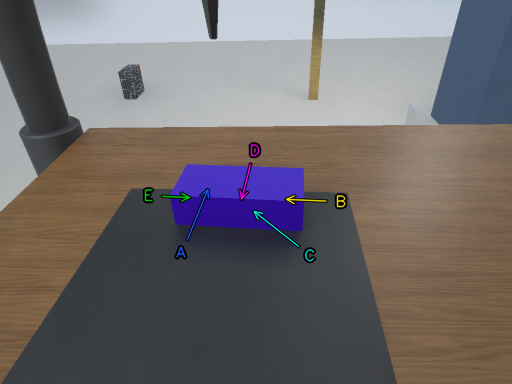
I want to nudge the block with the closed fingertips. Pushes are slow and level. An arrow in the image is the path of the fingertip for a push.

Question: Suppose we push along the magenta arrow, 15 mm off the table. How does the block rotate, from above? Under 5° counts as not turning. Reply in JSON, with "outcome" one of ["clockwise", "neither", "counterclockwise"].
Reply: {"outcome": "neither"}
